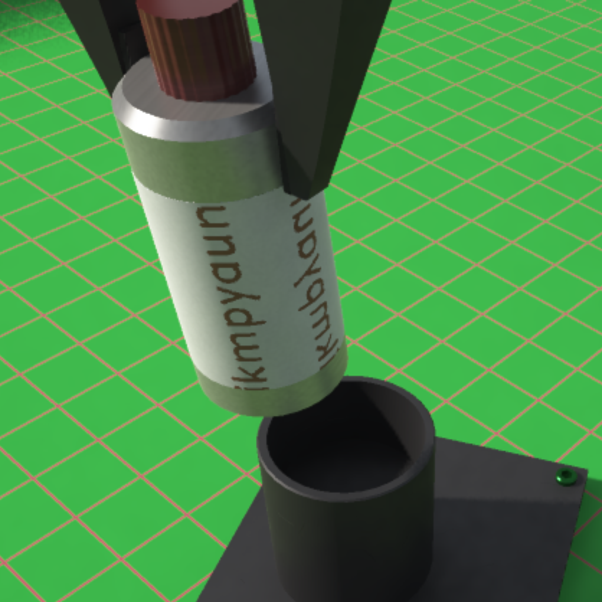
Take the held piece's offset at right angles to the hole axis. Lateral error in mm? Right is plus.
-13.2 mm
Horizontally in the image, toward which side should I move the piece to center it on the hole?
The right.
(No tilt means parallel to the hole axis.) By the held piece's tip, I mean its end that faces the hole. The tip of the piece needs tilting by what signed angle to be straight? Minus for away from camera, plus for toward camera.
+3°
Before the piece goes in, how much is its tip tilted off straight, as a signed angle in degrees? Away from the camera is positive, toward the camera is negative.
+3°
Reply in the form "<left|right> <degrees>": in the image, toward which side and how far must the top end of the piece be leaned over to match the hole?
right 4
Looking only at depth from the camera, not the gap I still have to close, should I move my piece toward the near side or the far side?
Toward the far side.
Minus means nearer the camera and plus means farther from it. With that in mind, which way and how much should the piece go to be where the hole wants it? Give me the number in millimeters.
+8.0 mm
